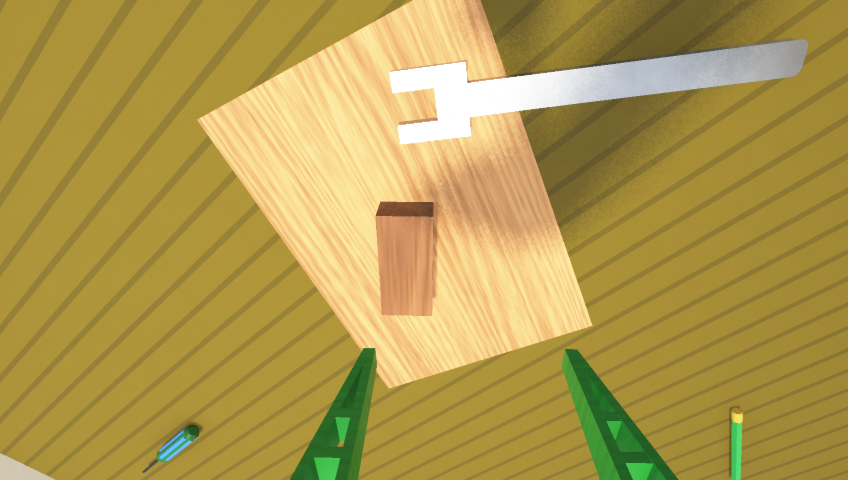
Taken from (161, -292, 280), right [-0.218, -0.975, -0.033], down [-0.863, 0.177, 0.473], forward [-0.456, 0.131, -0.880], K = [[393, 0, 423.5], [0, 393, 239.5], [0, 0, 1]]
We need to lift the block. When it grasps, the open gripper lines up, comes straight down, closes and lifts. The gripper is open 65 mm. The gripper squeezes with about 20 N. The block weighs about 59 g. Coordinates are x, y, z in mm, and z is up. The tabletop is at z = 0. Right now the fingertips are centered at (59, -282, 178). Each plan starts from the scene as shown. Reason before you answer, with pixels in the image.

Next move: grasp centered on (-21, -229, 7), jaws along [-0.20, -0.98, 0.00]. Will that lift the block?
Open fingertips: (370, 286) and (446, 286)
Their height above the table: 7 mm
Way in: clear.
The fingers overlap it by 20 mm from their tips.
Width at the pads: 41 mm
Once gripped, the pads press on it head-on.
Weight: about 59 g
Center of mass: (406, 260), 29 mm horizontally from the middle of where it's gripped
The pads can hold that.
Answer: Yes.

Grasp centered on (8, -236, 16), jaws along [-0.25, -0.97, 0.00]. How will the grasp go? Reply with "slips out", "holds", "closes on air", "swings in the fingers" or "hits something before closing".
Open fingertips: (365, 260) and (448, 263)
Their height above the table: 16 mm
Way in: clear.
The fingers overlap it by 10 mm from their tips.
Width at the pads: 41 mm
Once gripped, the pads press on it head-on.
Weight: about 59 g
Center of mass: (406, 260), 1 mm horizontally from the middle of where it's gripped
The pads can hold that.
Answer: holds

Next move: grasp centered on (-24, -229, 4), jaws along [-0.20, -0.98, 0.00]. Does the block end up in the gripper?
Open fingertips: (372, 286) and (448, 286)
Their height above the table: 4 mm
Way in: clear.
The fingers overlap it by 23 mm from their tips.
Width at the pads: 41 mm
Once gripped, the pads press on it head-on.
Weight: about 59 g
Center of mass: (406, 260), 32 mm horizontally from the middle of where it's gripped
The pads can hold that.
Answer: Yes.
